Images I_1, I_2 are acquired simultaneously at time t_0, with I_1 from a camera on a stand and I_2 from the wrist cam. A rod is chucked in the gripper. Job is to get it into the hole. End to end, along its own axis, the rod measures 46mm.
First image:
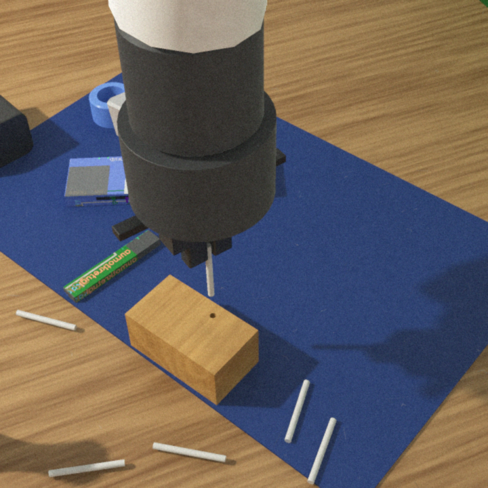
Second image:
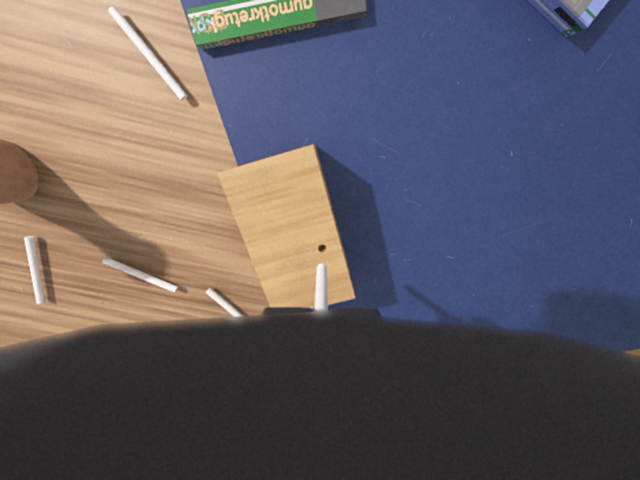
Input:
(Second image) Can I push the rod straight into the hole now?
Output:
Yes. It's lined up and straight, so push it straight in.
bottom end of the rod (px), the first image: x=211, y=294
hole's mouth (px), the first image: x=212, y=315
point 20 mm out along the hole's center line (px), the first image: x=211, y=296
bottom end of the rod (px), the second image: x=322, y=268
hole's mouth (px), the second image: x=322, y=248
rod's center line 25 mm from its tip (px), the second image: x=321, y=302
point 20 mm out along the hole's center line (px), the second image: x=322, y=265
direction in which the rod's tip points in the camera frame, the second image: [0.00, -0.33, 0.94]
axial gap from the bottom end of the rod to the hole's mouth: 22.2 mm
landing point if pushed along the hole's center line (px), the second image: x=322, y=248
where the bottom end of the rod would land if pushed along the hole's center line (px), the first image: x=212, y=315
